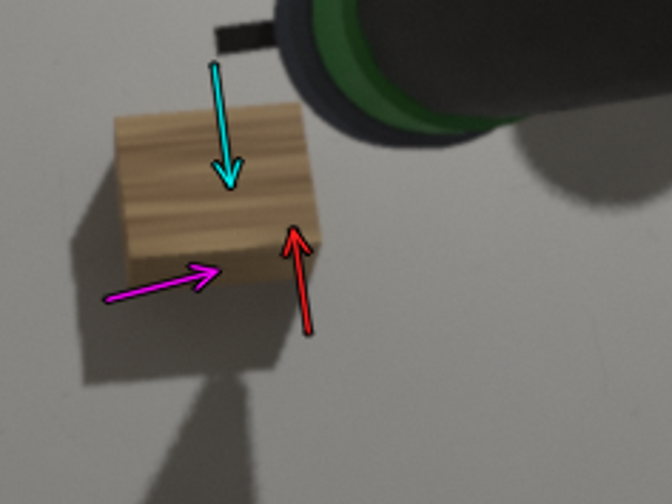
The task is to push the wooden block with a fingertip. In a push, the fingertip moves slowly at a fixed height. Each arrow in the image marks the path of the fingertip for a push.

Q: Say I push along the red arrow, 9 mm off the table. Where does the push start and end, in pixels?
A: From (308, 332) to (293, 230)

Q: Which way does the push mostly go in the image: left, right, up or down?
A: up

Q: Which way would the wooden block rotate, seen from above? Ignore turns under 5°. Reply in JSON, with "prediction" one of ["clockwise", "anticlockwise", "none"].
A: {"prediction": "anticlockwise"}
